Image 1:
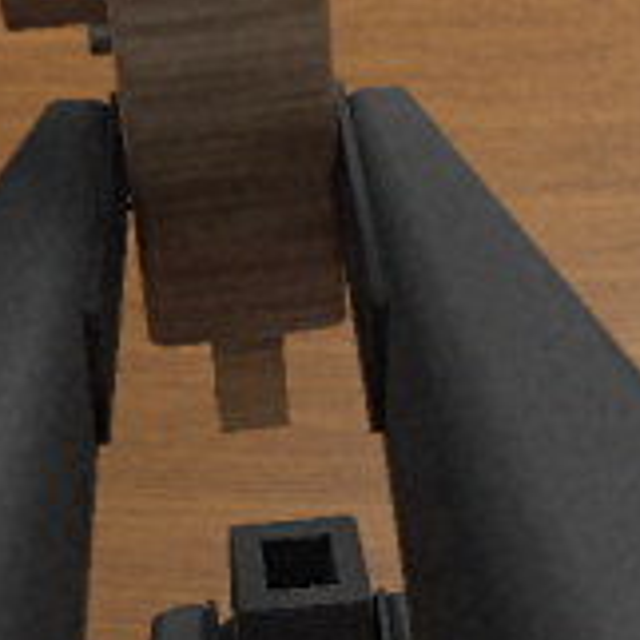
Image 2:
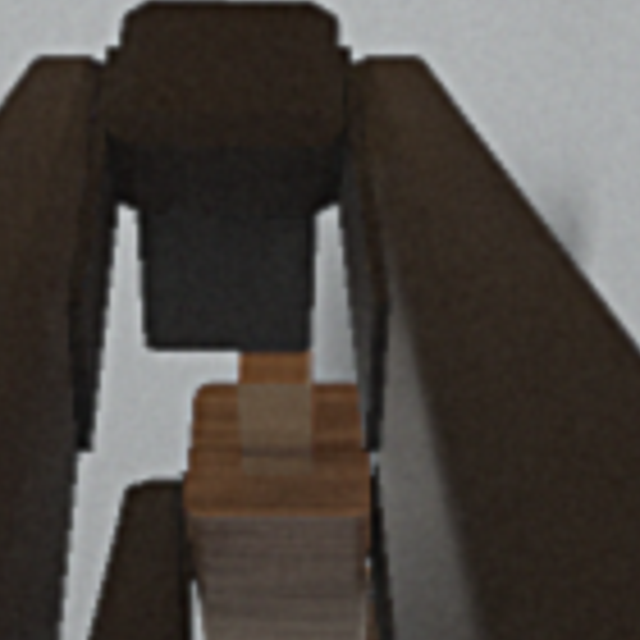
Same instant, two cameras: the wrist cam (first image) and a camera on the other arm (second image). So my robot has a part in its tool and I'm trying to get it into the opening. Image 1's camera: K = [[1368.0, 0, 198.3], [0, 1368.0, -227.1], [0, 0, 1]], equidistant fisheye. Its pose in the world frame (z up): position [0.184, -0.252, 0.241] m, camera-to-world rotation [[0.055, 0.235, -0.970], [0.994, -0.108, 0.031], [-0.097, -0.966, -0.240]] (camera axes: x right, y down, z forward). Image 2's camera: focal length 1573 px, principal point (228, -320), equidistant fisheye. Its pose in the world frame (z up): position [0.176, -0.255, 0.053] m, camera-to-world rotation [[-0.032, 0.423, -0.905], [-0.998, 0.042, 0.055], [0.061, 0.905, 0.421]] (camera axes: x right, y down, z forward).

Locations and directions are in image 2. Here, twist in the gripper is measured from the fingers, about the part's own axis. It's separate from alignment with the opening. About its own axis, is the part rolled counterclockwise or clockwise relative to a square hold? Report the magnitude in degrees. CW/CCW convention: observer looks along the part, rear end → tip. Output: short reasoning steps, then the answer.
Across its tip, its midline runs from (238, 357) to (310, 357)
Square in the fingers, that would run from (238, 359) to (310, 355)
So it's rolled about 5° counterclockwise
Final answer: counterclockwise, 5°
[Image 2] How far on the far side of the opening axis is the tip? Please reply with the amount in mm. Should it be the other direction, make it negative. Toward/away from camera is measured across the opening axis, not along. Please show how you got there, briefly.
Image 2: tip at (274, 357), opening at (230, 295)
Image 1: tip at (251, 410), opening at (298, 561)
Let g be the gap along the axis, d the offset away from image 2's camera, and s the offset to the right in image 2
s ≈ 3.6 mm
In image 2 it looks 5.5 mm out along the axis: 0.68 g - 0.73 d + 0.02 s = 5.5
In image 1 it looks 14.2 mm out along the axis: 0.68 g + 0.73 d - 0.07 s = 14.2
Solving: g = 14.6 mm, d = 6.2 mm
Final answer: 6.2
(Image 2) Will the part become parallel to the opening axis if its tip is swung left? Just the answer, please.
no
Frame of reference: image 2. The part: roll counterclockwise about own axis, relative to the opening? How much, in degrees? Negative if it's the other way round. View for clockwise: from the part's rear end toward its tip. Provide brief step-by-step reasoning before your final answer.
Across its tip, its midline runs from (238, 357) to (310, 357)
Matched to the opening, that would run from (238, 358) to (310, 357)
So it's rolled about 1° counterclockwise
Final answer: 1
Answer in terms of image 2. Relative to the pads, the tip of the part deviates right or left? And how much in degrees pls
left, 3°
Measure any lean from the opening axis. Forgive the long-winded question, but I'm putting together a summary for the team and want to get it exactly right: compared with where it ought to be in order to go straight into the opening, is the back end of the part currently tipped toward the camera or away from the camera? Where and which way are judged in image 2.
Away
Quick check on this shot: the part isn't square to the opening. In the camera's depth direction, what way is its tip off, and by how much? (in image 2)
Toward the camera, 2°
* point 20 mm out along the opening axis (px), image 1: (297, 407)
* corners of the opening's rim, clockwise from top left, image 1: (260, 540), (328, 534), (337, 582), (267, 589)
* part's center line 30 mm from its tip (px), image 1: (225, 123)
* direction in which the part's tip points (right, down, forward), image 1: [0.09, 0.98, 0.20]
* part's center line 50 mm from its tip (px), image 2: (288, 629)
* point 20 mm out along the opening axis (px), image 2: (231, 451)
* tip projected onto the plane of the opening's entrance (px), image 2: (276, 239)
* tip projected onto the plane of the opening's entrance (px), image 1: (255, 519)
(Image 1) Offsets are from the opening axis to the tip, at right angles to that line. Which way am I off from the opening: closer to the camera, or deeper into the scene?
Deeper into the scene.
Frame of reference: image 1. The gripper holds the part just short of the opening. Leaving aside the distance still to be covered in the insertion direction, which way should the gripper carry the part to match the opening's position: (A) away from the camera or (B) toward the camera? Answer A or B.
B
